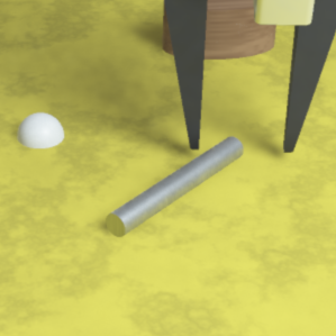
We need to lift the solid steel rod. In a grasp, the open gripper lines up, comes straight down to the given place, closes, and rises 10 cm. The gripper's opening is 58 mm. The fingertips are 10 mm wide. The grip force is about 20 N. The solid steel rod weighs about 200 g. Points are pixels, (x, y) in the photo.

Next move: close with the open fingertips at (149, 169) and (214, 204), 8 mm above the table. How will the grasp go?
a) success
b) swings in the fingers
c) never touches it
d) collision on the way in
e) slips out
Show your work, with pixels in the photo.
Way in: clear.
The fingers overlap it by 9 mm from their tips.
Width at the pads: 16 mm
Once gripped, the pads press on it about 5° from head-on.
Weight: about 200 g
Center of mass: (177, 184), 1 mm horizontally from the middle of where it's gripped
The pads can hold that.
Answer: a
